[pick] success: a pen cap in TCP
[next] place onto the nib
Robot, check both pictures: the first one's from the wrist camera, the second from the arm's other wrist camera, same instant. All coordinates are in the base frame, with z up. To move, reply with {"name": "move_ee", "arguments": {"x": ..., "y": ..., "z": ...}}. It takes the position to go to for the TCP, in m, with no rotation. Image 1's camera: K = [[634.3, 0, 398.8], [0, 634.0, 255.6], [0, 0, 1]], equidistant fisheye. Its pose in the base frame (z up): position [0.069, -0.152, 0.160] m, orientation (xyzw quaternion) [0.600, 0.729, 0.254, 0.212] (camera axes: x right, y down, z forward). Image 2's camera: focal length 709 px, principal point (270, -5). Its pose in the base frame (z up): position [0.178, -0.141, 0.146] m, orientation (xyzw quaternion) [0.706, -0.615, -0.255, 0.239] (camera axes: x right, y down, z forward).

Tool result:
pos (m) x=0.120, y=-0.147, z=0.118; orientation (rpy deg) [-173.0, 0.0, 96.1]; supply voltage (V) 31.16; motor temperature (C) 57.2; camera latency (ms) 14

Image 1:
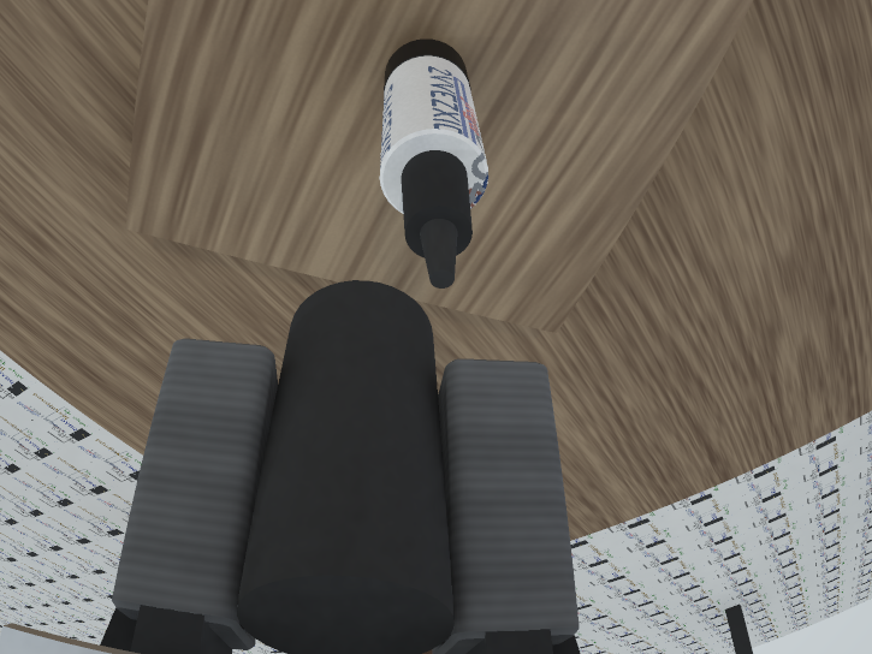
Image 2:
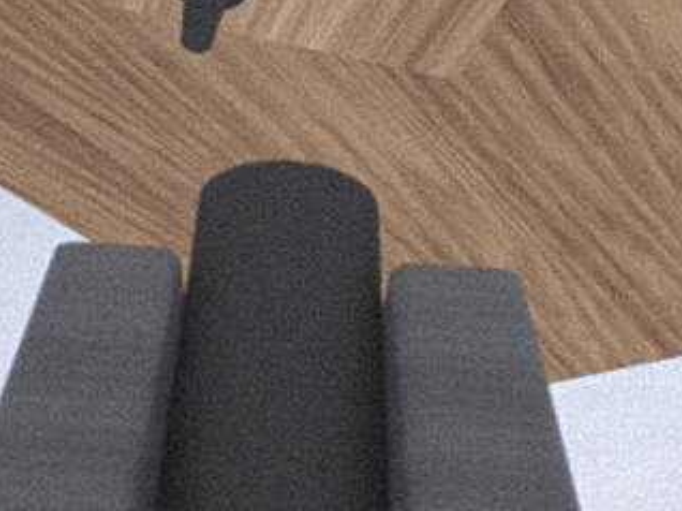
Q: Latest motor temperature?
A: 57.2 C
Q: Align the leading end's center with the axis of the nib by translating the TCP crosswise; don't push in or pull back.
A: {"name": "move_ee", "arguments": {"x": 0.123, "y": -0.136, "z": 0.118}}
